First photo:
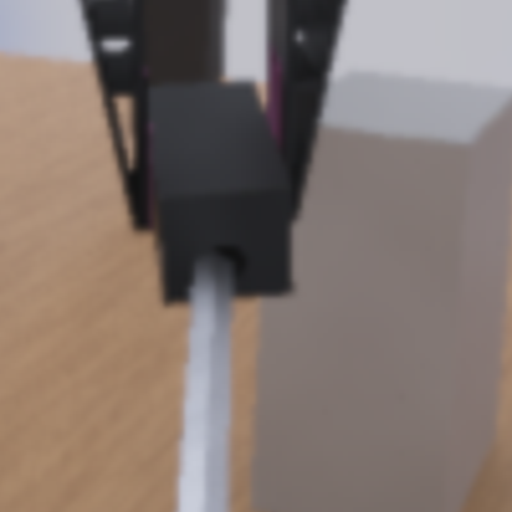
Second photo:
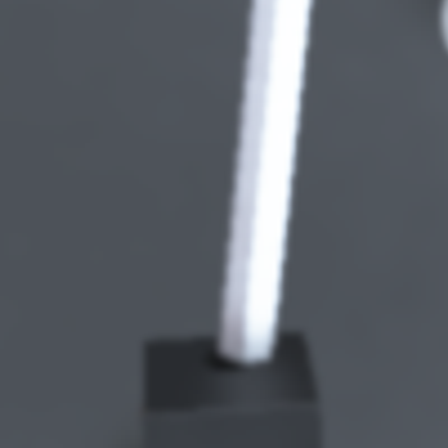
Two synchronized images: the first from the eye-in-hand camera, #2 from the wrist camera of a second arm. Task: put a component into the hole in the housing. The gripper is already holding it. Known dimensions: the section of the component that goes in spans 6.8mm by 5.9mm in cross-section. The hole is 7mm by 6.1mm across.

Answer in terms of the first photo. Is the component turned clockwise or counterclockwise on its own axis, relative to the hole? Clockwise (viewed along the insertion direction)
counterclockwise

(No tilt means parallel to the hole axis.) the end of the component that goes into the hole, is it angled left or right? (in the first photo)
right

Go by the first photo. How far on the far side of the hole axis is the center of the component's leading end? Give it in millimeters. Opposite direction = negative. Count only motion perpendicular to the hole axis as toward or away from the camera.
0.4
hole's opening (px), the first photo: (226, 263)
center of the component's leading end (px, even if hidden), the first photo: (213, 269)
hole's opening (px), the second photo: (228, 359)
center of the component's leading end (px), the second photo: (245, 352)
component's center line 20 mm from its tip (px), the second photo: (260, 199)
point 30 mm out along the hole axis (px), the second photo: (218, 128)
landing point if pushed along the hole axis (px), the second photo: (245, 355)
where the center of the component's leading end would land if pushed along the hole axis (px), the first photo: (213, 268)
